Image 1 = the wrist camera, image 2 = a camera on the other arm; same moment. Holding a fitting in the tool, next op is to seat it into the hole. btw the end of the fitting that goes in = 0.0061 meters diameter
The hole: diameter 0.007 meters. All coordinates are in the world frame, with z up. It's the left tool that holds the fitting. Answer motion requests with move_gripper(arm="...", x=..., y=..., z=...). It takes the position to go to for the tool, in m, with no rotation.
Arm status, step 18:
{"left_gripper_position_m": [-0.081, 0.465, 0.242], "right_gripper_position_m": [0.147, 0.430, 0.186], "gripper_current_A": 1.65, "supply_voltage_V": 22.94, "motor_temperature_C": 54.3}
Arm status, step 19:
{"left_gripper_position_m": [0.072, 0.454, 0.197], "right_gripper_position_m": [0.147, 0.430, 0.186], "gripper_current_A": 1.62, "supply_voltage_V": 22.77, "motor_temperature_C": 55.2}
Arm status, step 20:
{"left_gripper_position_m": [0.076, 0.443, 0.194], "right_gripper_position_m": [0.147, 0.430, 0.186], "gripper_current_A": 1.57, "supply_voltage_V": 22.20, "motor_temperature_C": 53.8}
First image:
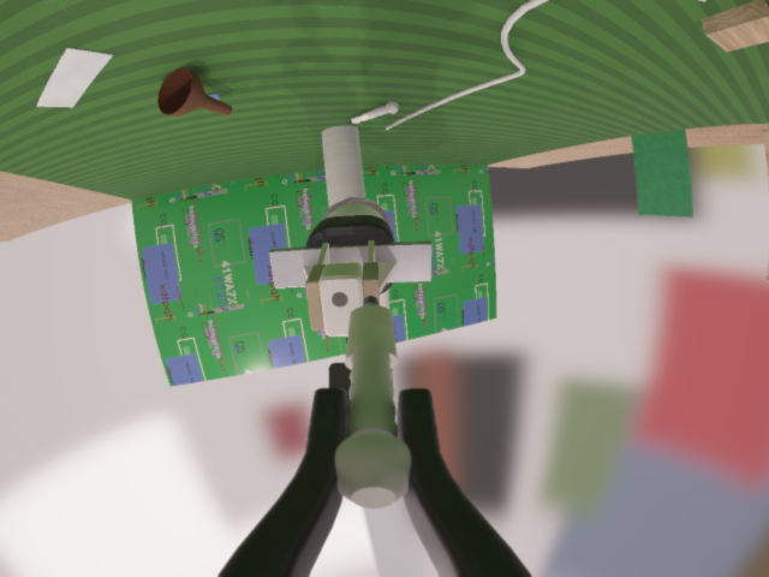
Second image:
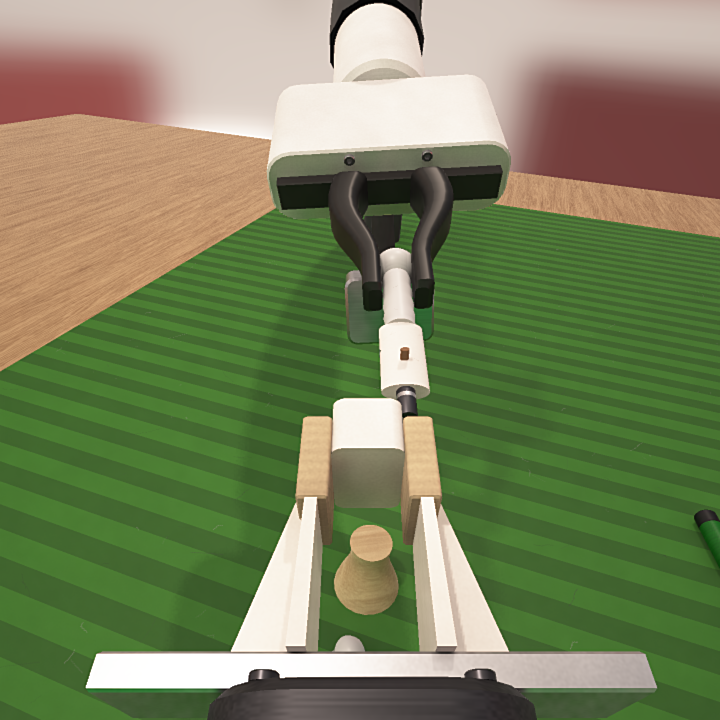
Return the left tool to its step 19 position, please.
move_gripper(arm="left", x=0.072, y=0.454, z=0.197)
